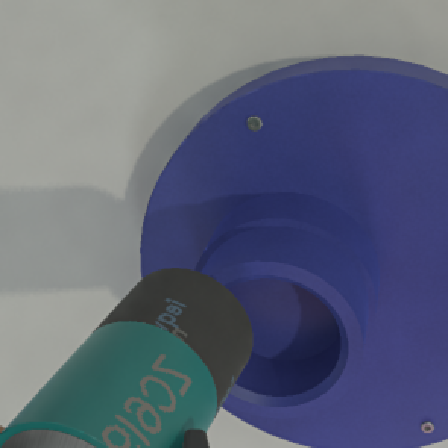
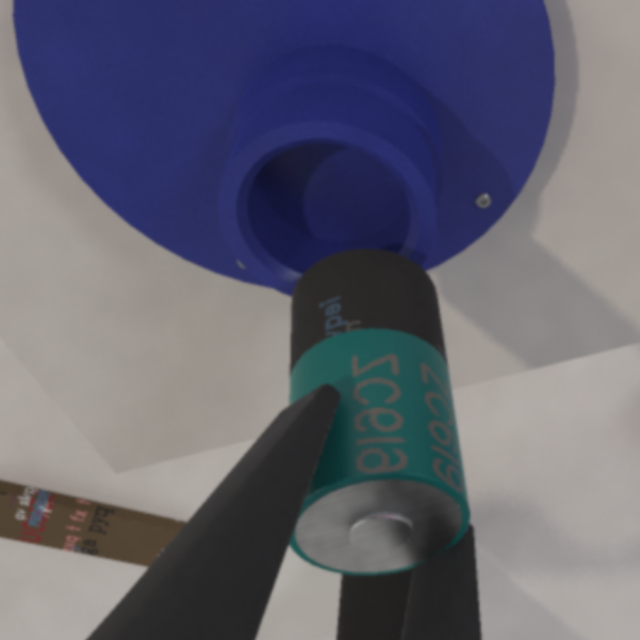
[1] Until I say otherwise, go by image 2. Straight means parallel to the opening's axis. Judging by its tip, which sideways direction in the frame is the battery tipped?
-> Left
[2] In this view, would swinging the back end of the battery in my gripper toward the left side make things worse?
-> No
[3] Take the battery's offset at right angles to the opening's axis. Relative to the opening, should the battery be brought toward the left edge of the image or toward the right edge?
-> It should be brought toward the left edge.
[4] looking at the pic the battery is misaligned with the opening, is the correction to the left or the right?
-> to the left
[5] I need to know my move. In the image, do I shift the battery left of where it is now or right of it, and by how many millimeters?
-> Left of it, 9.8 mm
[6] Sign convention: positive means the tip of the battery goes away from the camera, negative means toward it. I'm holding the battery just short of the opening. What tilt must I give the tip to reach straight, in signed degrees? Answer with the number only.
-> 5
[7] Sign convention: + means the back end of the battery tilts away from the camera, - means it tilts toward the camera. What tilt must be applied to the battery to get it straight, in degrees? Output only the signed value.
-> -5
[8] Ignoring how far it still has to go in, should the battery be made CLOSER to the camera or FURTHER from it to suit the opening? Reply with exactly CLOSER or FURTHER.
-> CLOSER
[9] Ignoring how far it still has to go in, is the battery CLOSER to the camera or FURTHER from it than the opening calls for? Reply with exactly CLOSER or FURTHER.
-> FURTHER
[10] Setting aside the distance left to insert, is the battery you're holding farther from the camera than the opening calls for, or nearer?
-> Farther
